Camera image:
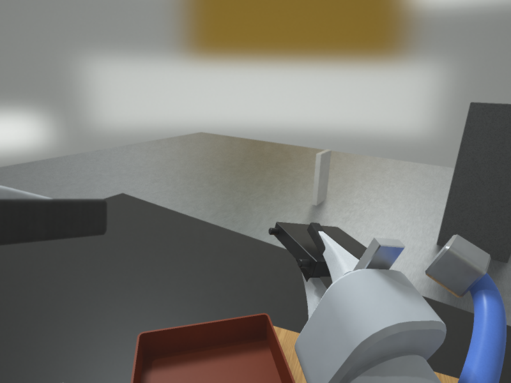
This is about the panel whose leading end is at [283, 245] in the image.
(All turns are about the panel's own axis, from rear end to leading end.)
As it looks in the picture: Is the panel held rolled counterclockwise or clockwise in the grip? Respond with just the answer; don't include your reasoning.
counterclockwise
